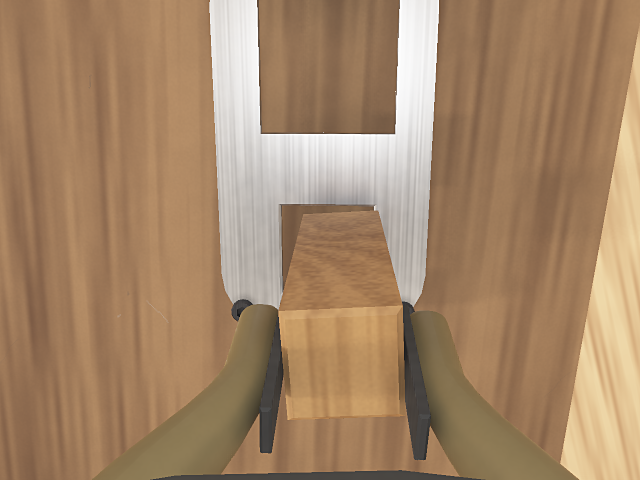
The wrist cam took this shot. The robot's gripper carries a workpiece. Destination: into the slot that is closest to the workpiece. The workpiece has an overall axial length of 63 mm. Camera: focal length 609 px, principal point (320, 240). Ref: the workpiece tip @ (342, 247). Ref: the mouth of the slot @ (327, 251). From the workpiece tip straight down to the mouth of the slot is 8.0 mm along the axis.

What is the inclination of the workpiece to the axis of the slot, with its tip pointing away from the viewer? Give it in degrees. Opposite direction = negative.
0

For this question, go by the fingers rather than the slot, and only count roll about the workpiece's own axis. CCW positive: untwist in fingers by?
-5°

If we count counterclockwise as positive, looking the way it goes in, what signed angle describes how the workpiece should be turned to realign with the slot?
-4°

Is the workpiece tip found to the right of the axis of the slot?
Yes

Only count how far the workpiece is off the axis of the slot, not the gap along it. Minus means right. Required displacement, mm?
3.9 mm

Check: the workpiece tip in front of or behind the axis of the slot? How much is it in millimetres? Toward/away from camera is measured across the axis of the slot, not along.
In front, 3.6 mm

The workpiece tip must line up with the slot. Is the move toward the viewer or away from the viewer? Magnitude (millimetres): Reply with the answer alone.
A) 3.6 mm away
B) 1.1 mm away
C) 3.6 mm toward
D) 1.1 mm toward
A

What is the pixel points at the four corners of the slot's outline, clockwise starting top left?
(280, 206), (374, 206), (371, 294), (282, 293)

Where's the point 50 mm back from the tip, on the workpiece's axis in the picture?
(343, 331)

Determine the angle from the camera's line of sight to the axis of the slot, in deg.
17 deg

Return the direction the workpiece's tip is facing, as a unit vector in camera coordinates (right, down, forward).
[0.03, -0.27, 0.96]

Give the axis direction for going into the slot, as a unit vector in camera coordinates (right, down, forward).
[0.03, -0.27, 0.96]

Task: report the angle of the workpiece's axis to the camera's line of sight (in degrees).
17 deg

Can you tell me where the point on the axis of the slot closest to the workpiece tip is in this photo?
(326, 260)

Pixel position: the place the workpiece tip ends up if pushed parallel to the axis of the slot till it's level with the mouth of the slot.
(342, 238)

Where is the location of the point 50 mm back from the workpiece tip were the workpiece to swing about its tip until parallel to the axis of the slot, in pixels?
(343, 331)

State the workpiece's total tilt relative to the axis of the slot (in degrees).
0 deg
